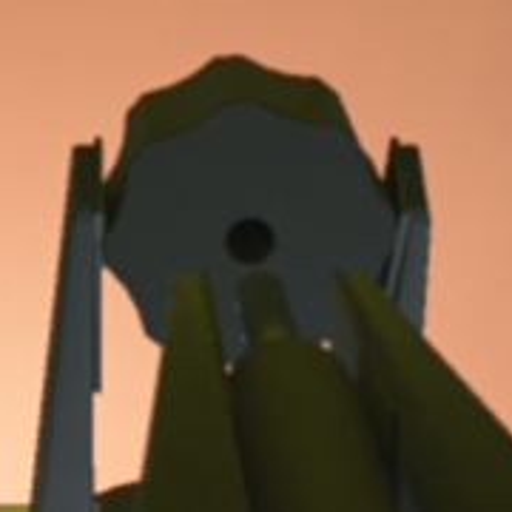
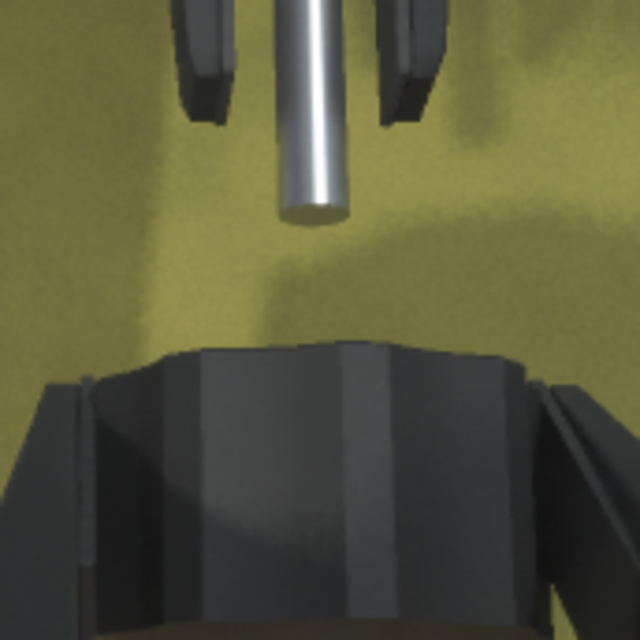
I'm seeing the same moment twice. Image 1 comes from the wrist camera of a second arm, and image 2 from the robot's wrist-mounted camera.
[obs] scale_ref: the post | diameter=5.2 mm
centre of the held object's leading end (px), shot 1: (250, 241)
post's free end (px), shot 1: (259, 295)
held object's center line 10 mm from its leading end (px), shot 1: (243, 208)
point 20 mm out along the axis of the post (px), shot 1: (244, 235)
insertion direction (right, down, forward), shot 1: [0.00, 0.26, -0.97]
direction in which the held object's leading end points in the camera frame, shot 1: [0.00, 0.32, -0.95]
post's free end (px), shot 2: (314, 215)
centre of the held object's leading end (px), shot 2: (316, 386)
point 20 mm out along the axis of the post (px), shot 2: (322, 487)
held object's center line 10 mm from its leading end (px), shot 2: (320, 527)
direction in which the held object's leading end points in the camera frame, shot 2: [0.00, -0.96, 0.28]
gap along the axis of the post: 12.3 mm
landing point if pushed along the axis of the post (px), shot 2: (311, 223)
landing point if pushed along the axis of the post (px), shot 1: (260, 278)
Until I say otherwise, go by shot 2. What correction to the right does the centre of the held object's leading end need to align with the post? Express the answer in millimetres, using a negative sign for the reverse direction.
+0.2
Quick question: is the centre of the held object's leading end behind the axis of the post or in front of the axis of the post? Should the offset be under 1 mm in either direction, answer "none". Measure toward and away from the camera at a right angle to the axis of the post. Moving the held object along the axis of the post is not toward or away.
behind
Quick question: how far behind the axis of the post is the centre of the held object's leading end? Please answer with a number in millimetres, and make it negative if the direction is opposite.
+1.7
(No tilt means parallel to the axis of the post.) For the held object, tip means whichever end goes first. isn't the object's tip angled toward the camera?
yes
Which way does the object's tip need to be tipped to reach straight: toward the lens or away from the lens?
Away from the lens, by 4°.
